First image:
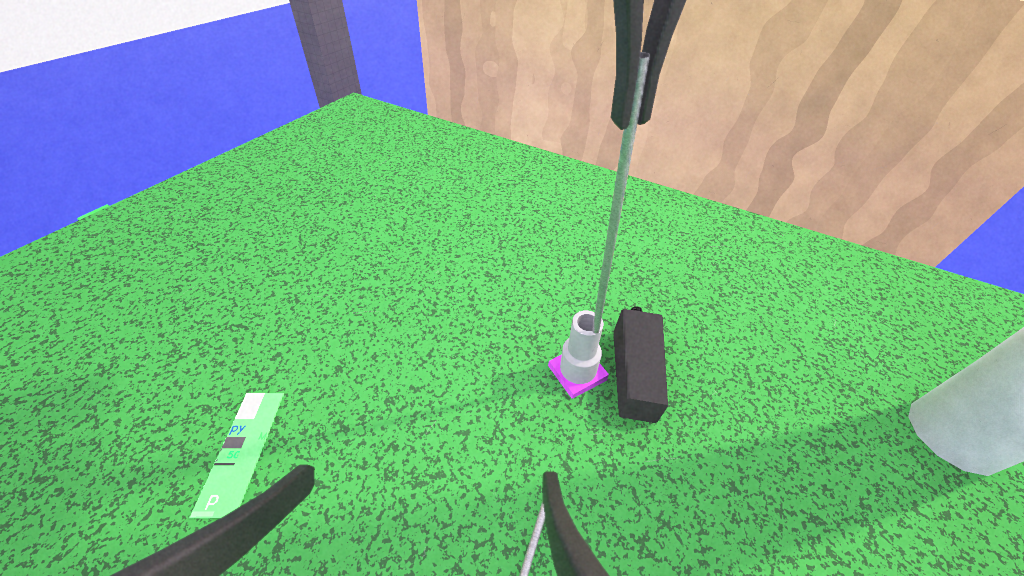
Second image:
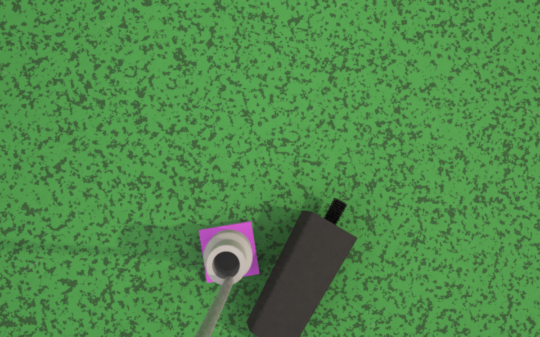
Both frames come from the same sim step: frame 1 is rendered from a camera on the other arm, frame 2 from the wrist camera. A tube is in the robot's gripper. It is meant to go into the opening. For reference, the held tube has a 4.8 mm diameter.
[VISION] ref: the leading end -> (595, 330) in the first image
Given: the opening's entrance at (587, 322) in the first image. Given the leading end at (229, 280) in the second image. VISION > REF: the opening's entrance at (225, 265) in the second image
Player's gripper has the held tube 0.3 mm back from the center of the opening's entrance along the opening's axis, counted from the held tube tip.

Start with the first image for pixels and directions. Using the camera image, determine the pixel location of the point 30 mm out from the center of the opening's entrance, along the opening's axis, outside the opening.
(593, 292)
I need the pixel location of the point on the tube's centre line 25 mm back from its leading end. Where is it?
(599, 308)
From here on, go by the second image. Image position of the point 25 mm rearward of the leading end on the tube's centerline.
(223, 292)
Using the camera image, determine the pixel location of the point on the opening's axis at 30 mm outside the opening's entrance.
(223, 274)
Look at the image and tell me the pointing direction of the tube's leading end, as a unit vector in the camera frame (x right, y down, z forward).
[0.02, 0.02, 1.00]
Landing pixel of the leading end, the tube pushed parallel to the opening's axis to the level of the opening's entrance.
(229, 280)
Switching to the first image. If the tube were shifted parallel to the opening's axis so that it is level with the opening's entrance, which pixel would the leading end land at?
(595, 330)
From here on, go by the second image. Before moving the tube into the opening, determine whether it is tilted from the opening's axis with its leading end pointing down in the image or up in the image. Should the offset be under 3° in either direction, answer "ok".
ok
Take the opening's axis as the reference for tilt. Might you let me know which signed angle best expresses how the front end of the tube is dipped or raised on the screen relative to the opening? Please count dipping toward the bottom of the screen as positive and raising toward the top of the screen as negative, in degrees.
-2°
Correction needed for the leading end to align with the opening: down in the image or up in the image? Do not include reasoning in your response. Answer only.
Up
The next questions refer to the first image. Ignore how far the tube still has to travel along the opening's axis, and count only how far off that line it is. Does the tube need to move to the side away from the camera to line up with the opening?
Yes
